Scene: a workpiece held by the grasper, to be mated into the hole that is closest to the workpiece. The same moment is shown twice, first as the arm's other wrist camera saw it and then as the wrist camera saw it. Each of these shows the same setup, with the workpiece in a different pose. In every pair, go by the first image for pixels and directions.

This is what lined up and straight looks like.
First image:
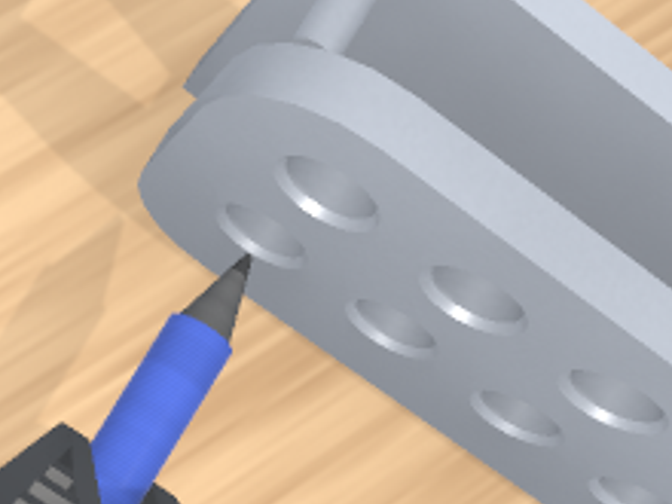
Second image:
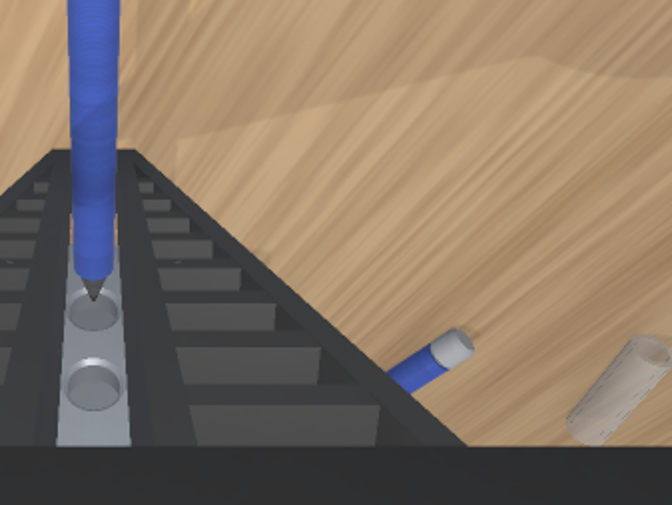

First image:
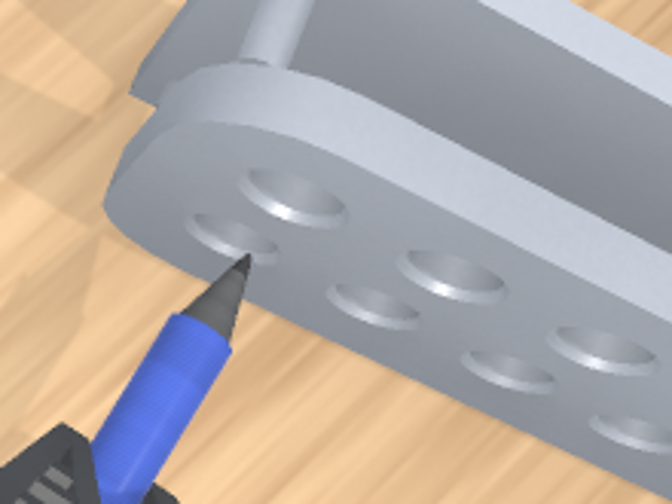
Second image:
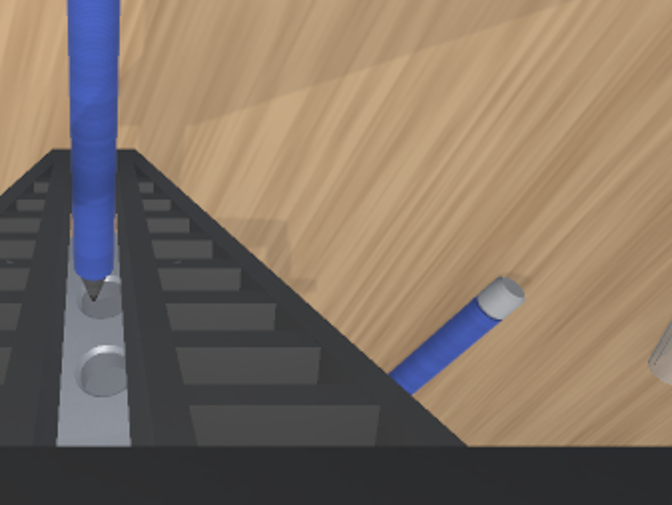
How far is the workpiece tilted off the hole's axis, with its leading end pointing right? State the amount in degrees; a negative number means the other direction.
10
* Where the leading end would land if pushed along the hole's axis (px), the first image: x=254, y=243

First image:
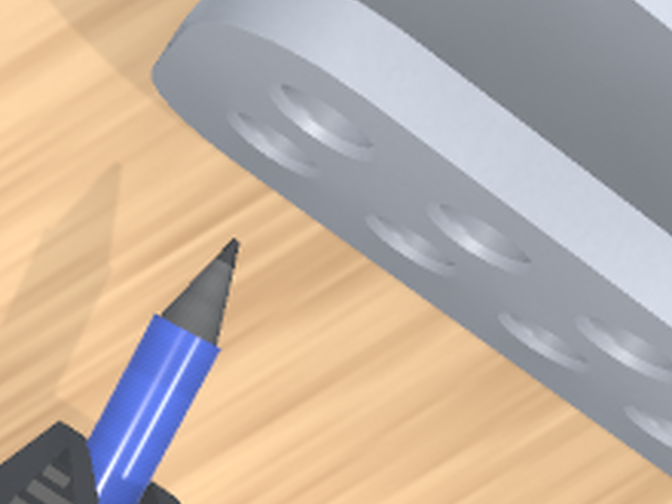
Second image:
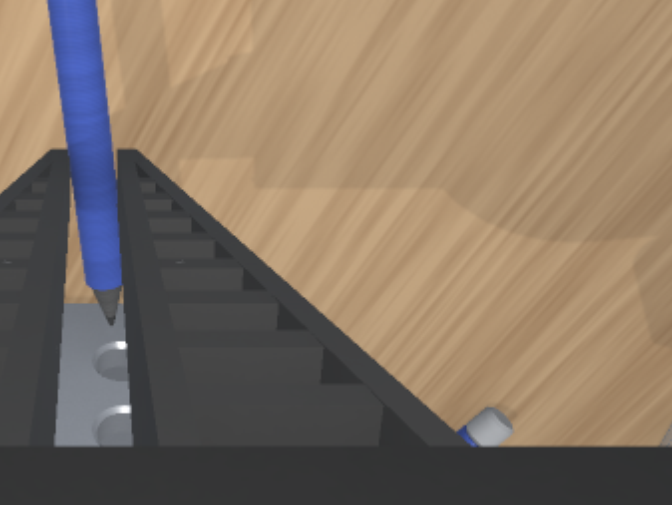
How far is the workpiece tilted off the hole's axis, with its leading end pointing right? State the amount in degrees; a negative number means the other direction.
-6
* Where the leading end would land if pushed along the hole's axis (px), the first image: x=293, y=155

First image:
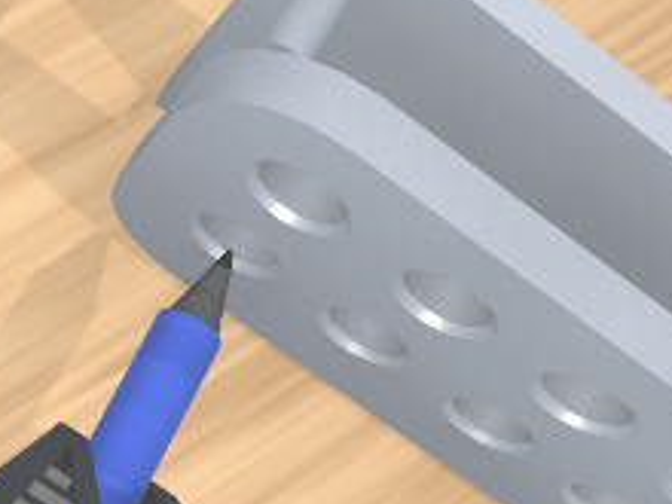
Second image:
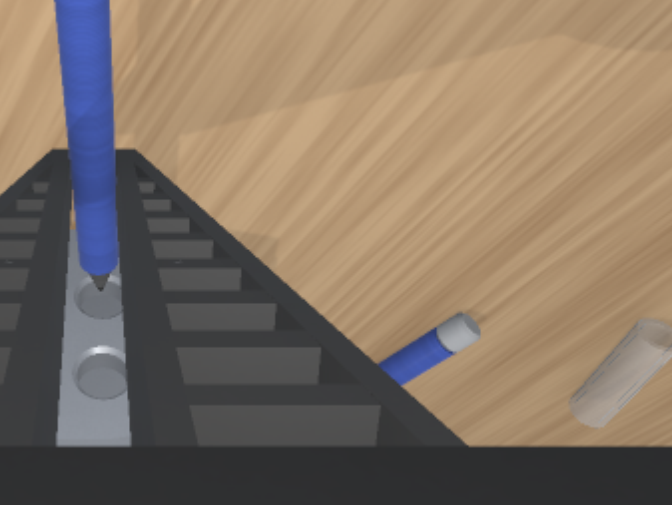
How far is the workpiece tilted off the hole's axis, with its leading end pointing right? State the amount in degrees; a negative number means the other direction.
-3
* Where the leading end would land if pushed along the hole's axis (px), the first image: x=231, y=250

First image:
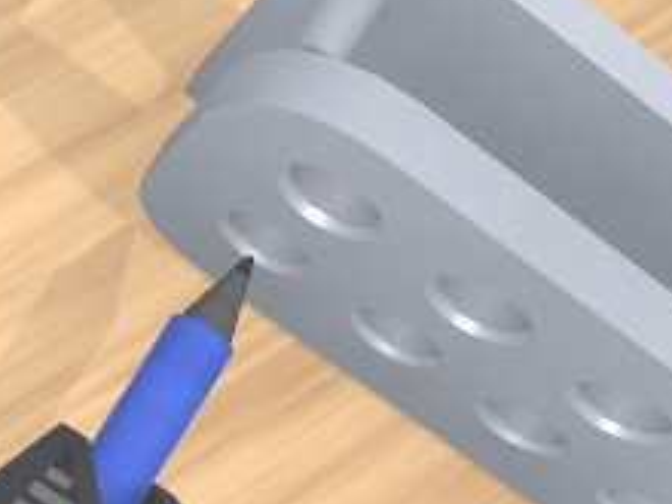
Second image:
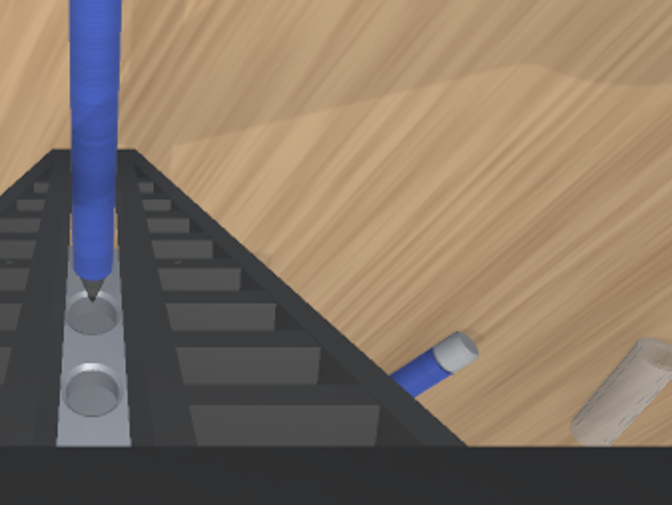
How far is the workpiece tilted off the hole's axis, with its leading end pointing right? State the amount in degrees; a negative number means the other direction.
0
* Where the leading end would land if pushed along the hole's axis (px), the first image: x=256, y=248

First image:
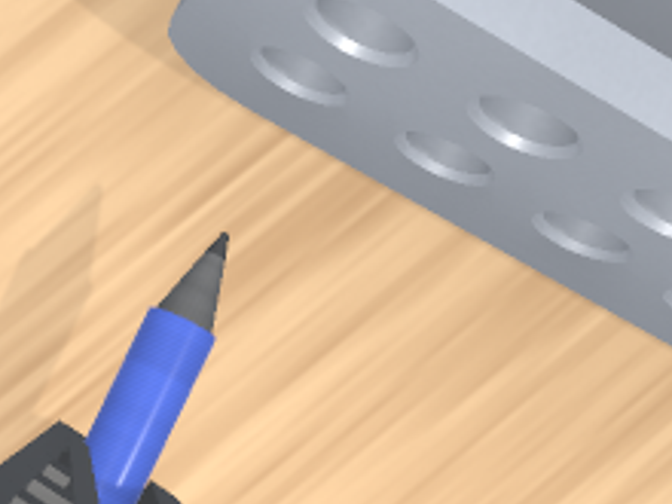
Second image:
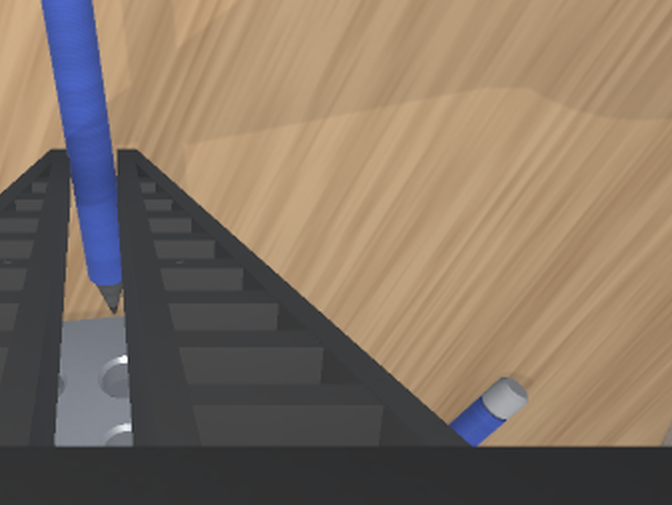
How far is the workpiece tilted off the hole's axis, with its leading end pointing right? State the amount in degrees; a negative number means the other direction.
0
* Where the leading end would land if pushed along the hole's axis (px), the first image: x=302, y=78
